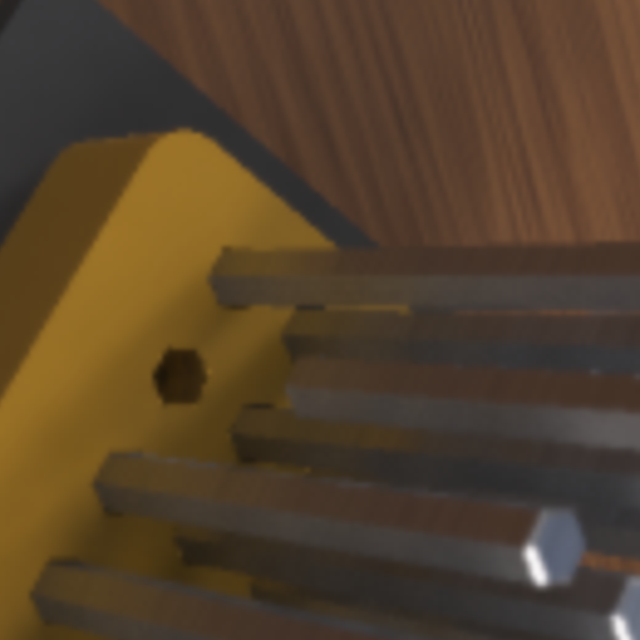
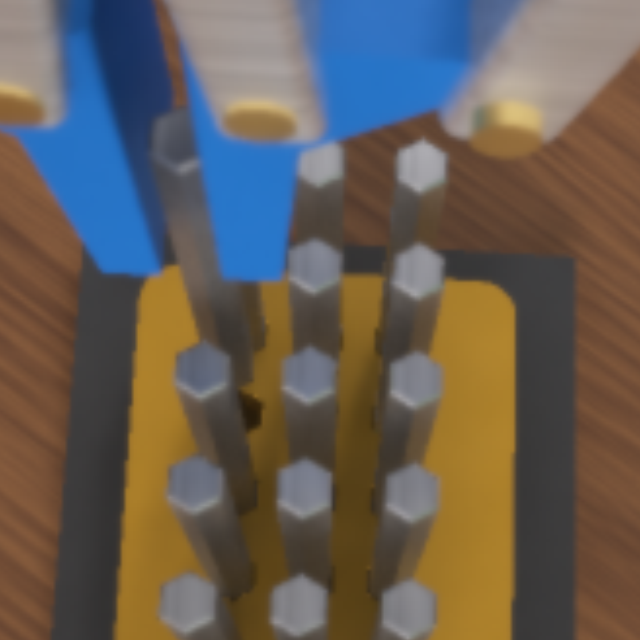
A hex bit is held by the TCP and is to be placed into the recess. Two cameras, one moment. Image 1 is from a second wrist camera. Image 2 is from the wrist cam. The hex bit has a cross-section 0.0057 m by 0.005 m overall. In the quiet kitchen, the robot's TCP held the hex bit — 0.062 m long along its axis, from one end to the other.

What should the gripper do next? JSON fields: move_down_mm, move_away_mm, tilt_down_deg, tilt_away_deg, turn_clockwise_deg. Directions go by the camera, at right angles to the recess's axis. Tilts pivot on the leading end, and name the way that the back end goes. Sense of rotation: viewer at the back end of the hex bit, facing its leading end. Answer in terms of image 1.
{"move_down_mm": 0.0, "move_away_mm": 0.0, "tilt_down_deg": 0, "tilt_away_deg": 0, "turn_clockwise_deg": 0}
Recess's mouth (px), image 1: (181, 377)
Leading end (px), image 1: (309, 387)
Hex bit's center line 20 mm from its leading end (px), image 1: (469, 399)
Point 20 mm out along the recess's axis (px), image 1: (314, 387)
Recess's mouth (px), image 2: (241, 412)
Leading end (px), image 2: (232, 369)
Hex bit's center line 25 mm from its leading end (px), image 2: (216, 298)
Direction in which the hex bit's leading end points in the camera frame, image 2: [-0.10, 0.21, 0.97]
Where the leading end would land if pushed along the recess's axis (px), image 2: (242, 413)
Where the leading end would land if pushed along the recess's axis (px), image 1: (181, 378)
